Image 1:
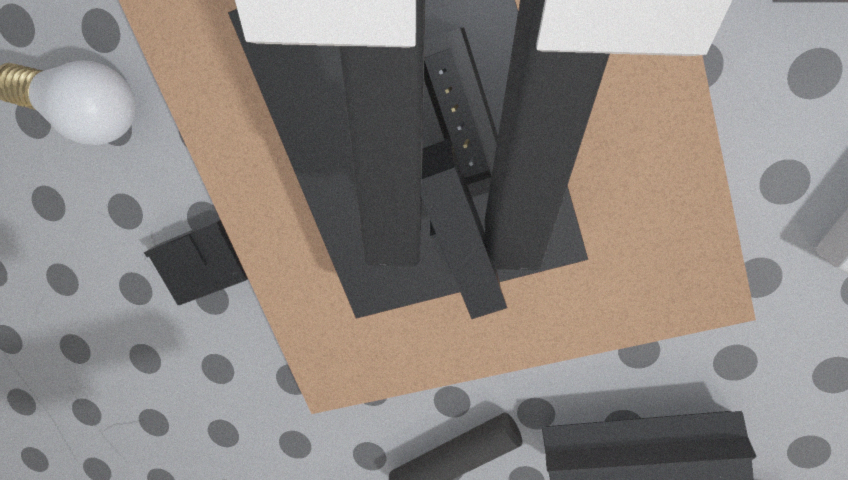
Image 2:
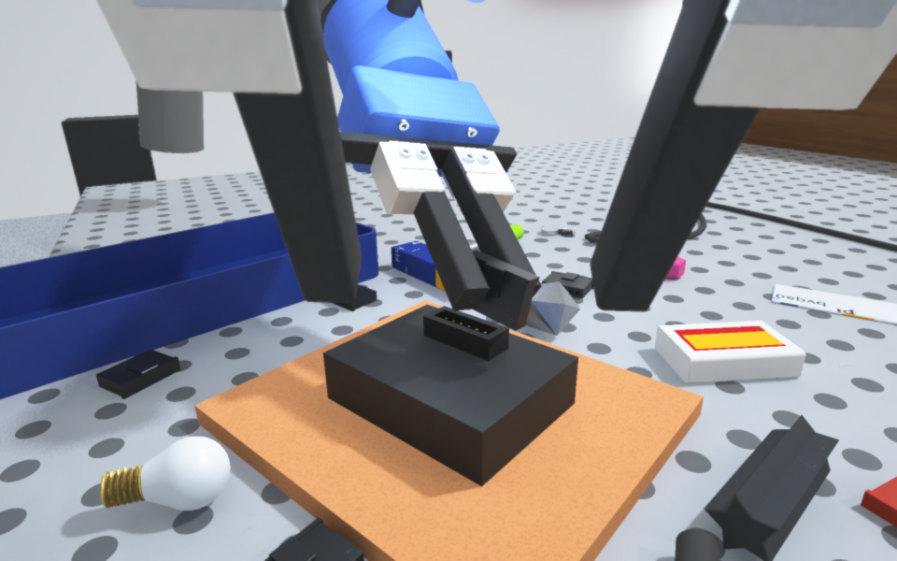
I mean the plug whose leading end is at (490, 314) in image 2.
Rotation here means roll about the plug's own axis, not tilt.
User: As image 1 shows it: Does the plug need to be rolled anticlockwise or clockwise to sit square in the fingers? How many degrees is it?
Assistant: clockwise, 22 degrees

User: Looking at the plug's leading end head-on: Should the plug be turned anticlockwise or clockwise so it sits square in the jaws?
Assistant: anticlockwise

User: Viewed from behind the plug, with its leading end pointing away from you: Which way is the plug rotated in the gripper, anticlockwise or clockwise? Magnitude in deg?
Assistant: anticlockwise, 22 degrees
